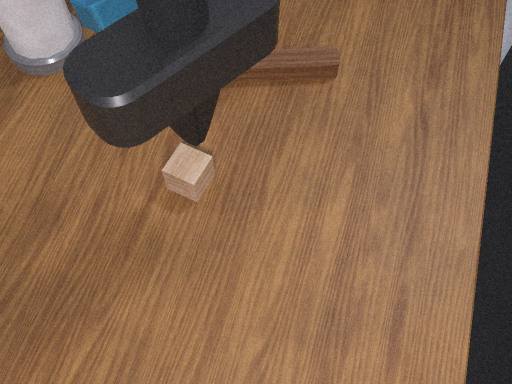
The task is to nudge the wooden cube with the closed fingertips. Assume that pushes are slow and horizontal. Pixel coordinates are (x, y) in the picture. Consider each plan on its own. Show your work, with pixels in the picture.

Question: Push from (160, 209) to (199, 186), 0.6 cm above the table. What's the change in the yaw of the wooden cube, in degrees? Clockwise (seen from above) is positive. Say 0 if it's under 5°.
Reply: Center of mass: (189, 172)
Looking along the push, its line passes 1.3 cm right of the center of mass.
Pushing on the right turns it counterclockwise.
Answer: -46

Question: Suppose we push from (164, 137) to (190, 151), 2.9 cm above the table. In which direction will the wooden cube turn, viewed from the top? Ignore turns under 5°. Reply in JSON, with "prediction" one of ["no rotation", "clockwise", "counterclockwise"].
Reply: Center of mass: (189, 172)
Looking along the push, its line passes 1.6 cm left of the center of mass.
Pushing on the left turns it clockwise.
Answer: {"prediction": "clockwise"}
